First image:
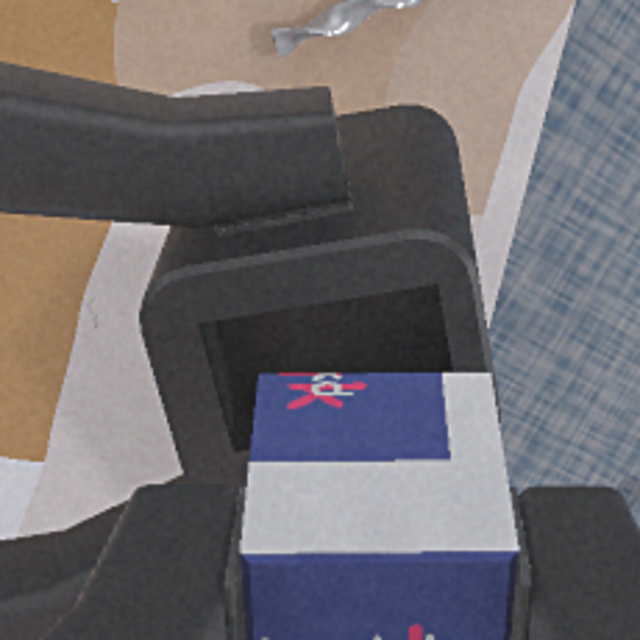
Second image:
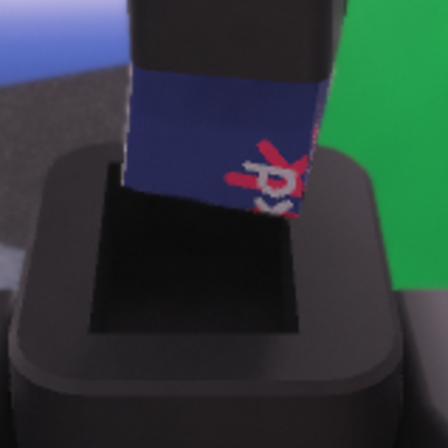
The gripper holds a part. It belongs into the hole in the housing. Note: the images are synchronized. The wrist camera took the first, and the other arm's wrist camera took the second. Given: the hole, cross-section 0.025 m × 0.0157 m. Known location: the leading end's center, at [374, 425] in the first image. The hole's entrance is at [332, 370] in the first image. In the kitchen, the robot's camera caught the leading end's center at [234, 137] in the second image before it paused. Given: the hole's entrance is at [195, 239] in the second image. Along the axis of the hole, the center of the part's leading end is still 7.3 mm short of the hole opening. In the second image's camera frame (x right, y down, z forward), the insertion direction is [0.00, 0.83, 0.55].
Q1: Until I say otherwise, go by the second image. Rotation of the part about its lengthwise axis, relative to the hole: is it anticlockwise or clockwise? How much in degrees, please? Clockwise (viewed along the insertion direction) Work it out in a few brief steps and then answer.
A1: Across its leading end, its midline runs from [162, 125] to [306, 150]
Matched to the hole, that would run from [161, 131] to [306, 143]
So it's rolled about 11° clockwise
Answer: 11° clockwise
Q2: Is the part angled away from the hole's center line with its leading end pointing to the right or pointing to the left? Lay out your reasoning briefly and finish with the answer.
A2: Leading end at [234, 137]
10 mm back along its center line: [247, 25]
If it were straight, that would be at [235, 25]
The difference has a component of 12.3 px to the right
At about 12.9 px/mm, that's 12.3 / 12.9 = 1.0 mm
Its tail end leans asin(1.0 / 10) = 6° that way, so its leading end points to the left
Answer: Left
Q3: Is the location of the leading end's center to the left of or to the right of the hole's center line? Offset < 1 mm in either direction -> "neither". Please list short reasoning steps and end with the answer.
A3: Leading end at [234, 137], hole at [195, 239]
Gap along the axis ≈ 7.3 mm
Pushed straight in, it lands at [233, 213]
Its miss has a component of 37.8 px to the right
Scale that way ≈ 12.01 px/mm
Offset = 37.8 / 12.01 = 3.1 mm
Answer: Right
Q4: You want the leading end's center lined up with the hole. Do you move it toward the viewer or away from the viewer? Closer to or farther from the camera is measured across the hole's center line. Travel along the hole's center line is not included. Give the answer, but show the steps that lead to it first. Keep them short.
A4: The second image: leading end at [234, 137], hole at [195, 239]
The first image: leading end at [374, 425], hole at [332, 370]
Let g be the gap along the axis, d the offset away from the second image's camera, and s the offset to the right in the second image
s ≈ 3.2 mm
In the second image it looks 8.3 mm out along the axis: 0.83 g + 0.56 d - 0.01 s = 8.3
In the first image it looks 4.7 mm across the axis (right is positive): 0.97 d + 0.25 s = 4.7
Solving: g = 7.3 mm, d = 4.0 mm
Answer: Toward
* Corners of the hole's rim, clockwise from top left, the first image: [197, 323], [437, 283], [461, 416], [233, 452]
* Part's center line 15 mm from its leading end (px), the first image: [377, 518]
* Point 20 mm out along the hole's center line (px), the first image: [325, 470]
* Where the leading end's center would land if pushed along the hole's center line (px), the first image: [375, 391]
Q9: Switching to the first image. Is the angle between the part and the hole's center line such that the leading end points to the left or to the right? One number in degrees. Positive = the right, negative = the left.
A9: -1
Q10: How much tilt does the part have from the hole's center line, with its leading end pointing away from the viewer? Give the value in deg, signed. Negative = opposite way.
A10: -5
